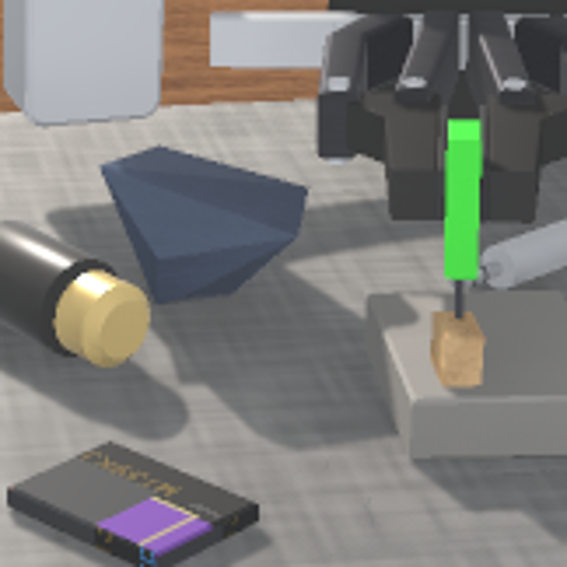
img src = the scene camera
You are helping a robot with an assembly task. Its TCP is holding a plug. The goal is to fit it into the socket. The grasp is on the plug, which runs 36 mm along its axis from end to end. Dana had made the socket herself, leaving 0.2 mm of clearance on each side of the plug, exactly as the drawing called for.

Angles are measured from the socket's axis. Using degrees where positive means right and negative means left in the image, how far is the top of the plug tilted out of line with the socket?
-2°
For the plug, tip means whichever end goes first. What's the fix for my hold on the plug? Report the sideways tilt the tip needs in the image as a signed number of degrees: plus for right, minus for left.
-2°
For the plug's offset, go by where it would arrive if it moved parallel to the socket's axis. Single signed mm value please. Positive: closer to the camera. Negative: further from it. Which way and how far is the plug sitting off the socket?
-5
